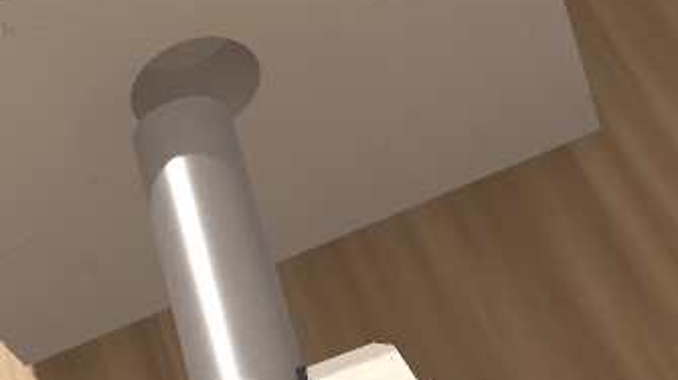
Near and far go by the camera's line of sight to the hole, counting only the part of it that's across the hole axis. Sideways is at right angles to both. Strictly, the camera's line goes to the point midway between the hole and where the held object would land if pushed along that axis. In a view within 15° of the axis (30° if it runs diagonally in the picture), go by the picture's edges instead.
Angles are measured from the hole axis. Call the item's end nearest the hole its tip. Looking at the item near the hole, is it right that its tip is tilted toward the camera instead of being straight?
Yes
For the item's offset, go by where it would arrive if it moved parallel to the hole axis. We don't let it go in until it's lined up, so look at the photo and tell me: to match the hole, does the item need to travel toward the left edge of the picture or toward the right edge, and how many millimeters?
Toward the right edge, 2.0 mm
